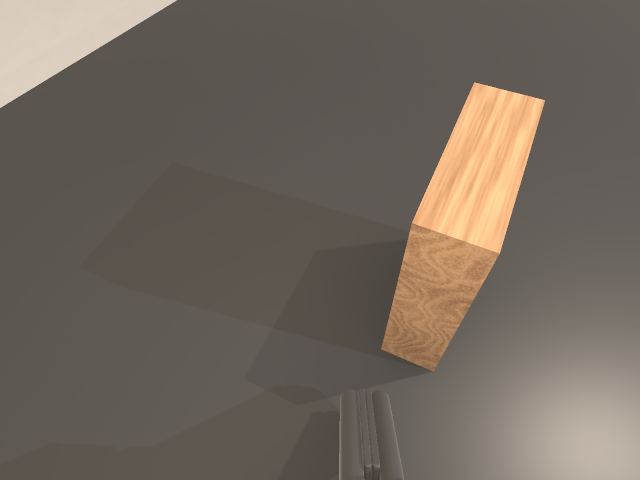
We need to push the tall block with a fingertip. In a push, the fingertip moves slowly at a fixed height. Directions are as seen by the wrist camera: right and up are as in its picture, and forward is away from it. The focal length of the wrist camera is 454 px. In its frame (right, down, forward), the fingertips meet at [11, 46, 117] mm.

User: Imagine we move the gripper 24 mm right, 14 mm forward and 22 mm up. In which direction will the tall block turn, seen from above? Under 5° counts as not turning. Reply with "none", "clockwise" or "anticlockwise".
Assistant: anticlockwise

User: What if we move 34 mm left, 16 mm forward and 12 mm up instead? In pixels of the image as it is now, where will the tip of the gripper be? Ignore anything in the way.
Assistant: [244, 355]

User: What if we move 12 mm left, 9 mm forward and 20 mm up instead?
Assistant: [316, 334]

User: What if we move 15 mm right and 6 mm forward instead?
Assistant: [416, 410]

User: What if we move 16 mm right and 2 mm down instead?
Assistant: [426, 428]

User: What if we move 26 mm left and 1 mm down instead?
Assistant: [261, 423]
